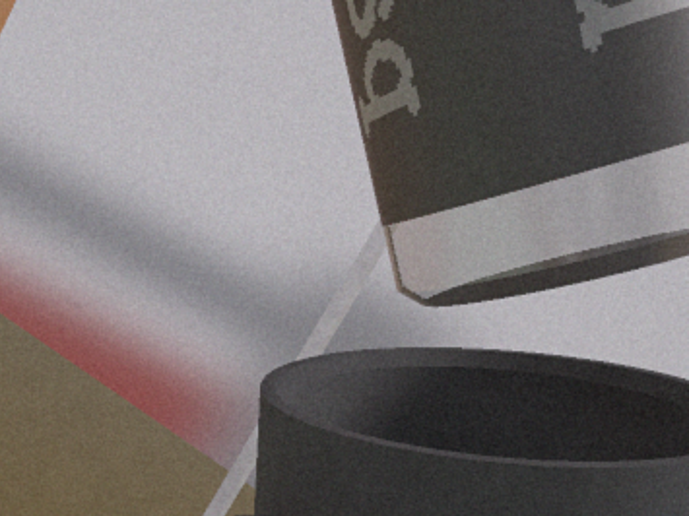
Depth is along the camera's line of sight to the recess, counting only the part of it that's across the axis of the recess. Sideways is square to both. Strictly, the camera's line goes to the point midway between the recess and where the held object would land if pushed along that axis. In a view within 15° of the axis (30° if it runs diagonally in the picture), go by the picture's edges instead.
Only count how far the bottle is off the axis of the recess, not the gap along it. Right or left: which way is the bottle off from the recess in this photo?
It's off to the right.

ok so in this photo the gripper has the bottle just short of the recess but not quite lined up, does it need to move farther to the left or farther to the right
farther to the left

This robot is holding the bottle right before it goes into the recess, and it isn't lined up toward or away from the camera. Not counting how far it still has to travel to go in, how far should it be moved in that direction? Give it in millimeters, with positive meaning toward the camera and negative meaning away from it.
+8 mm

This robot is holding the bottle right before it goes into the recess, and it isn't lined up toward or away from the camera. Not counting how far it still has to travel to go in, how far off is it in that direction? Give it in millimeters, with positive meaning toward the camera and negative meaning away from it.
-8 mm

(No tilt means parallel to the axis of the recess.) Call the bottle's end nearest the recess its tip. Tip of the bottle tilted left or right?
Right

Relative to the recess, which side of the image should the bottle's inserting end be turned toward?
Left

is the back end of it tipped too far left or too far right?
left
